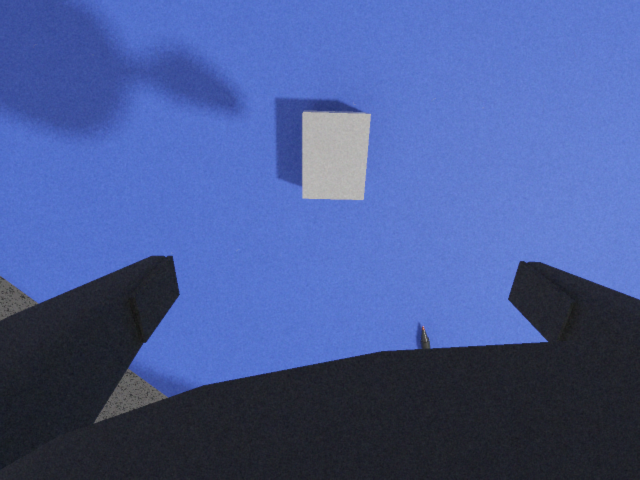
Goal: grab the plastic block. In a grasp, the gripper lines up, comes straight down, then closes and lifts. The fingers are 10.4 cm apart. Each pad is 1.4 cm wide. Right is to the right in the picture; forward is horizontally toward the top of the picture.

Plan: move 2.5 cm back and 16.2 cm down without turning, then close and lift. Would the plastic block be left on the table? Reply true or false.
true

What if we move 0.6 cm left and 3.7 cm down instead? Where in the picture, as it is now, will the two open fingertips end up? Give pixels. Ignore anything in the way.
(198, 230) and (449, 234)

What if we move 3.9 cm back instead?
(196, 370) and (486, 373)

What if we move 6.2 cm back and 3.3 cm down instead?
(227, 352) and (443, 354)

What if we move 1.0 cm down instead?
(188, 260) and (496, 265)

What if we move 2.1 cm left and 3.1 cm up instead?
(25, 347) and (498, 352)

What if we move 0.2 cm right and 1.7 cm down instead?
(203, 250) and (492, 255)

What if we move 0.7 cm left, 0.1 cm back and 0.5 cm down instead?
(163, 269) and (483, 274)
